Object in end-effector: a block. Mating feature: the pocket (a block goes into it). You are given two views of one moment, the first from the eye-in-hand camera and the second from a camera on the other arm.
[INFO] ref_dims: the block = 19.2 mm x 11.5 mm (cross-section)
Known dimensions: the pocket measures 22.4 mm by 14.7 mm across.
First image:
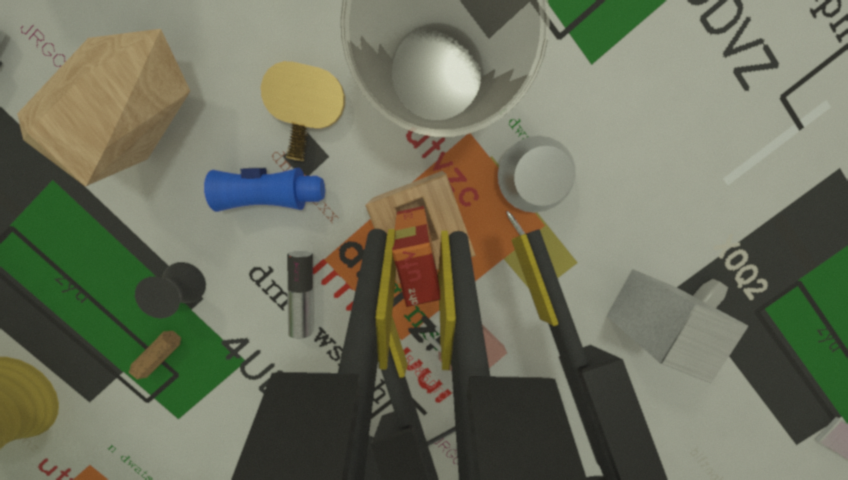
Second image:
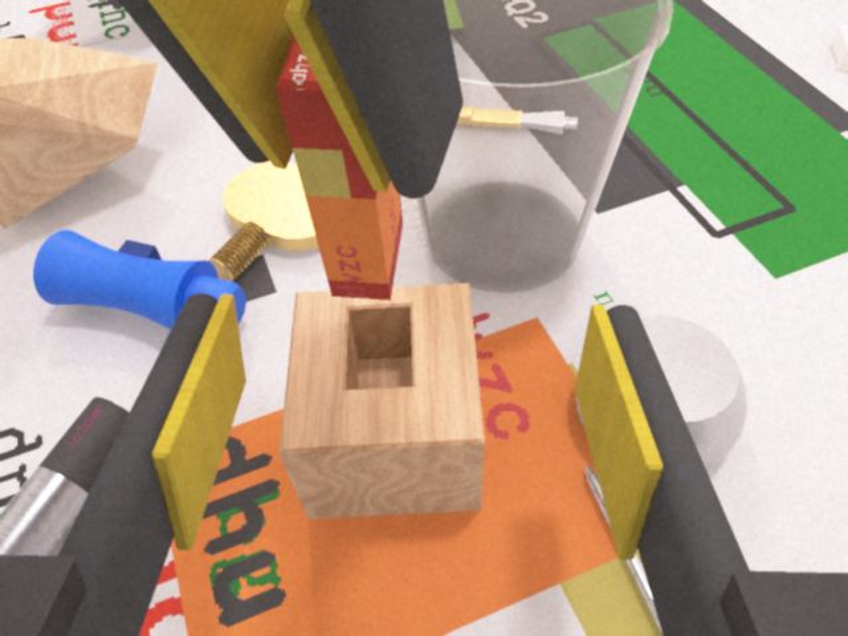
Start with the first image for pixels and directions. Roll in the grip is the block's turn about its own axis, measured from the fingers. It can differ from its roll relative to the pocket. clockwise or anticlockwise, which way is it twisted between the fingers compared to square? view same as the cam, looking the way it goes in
anticlockwise

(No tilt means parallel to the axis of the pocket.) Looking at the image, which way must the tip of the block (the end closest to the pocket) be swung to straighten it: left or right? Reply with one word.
right

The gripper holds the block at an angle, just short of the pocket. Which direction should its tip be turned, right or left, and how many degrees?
Right, 2 degrees

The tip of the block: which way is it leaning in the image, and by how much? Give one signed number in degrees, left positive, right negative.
2°

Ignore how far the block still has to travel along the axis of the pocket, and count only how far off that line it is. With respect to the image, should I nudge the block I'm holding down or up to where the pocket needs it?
down

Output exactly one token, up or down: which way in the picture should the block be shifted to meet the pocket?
down

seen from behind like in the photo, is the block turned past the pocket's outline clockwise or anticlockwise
clockwise

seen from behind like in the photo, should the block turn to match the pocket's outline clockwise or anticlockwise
anticlockwise

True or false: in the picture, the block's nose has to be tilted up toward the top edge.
False

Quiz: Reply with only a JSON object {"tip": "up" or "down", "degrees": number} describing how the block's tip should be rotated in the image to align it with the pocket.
{"tip": "down", "degrees": 5}
